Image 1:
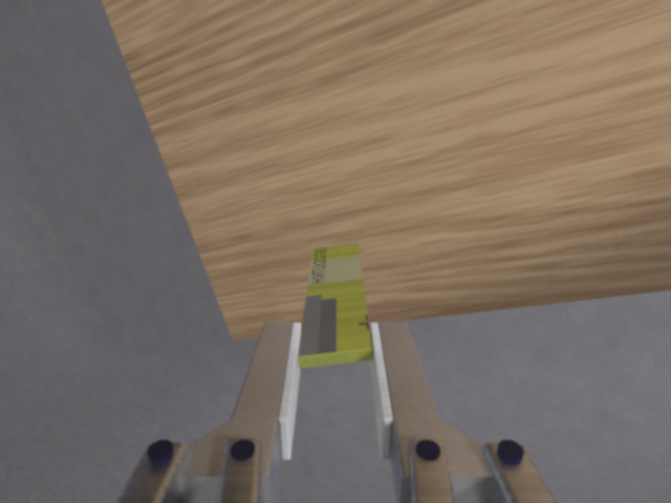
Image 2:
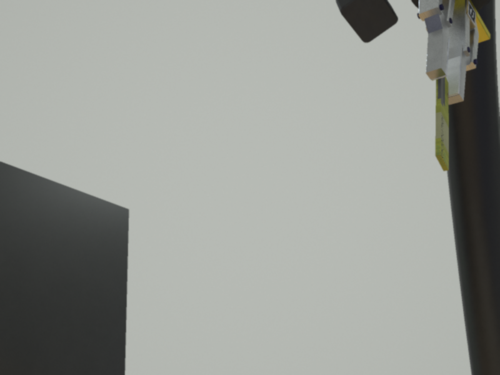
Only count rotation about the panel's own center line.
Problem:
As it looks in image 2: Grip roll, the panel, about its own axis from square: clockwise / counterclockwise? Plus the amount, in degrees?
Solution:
clockwise, 8°

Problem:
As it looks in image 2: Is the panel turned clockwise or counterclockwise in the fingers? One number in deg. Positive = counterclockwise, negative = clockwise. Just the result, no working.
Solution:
-8

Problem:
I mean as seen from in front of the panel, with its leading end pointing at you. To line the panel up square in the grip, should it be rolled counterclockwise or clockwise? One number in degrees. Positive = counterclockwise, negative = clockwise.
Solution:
8
